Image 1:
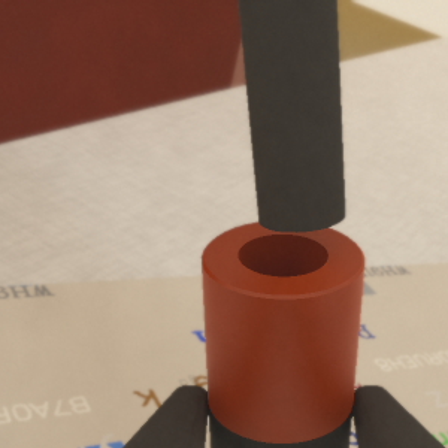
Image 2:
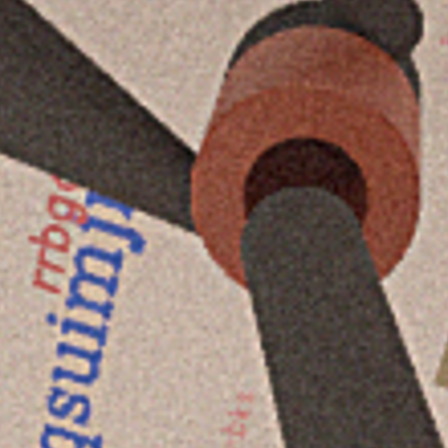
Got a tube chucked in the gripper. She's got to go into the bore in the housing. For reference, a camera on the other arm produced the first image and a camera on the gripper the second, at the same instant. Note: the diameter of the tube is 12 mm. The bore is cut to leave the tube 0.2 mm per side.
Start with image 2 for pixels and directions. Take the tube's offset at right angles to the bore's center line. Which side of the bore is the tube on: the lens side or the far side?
the far side
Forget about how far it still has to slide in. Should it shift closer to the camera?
Yes
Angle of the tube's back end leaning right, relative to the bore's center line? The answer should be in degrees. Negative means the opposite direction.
+9
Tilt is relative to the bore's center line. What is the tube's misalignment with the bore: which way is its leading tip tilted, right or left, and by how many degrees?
Left, 9 degrees
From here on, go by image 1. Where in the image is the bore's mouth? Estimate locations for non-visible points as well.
(283, 254)
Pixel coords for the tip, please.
(302, 217)
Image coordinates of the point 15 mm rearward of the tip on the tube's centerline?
(294, 104)
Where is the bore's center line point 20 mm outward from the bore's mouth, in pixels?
(285, 110)
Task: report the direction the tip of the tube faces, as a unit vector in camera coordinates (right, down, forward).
[0.09, 0.88, 0.47]
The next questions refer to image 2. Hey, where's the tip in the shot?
(301, 246)
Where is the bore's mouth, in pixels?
(305, 199)
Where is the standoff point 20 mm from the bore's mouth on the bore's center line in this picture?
(294, 263)
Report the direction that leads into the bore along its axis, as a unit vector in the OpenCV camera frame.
[0.02, -0.47, 0.88]
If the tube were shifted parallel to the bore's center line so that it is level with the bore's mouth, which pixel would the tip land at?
(304, 232)
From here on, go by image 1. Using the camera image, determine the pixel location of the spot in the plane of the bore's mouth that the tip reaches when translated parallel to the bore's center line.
(301, 247)
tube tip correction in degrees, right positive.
-5
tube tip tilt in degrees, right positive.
5
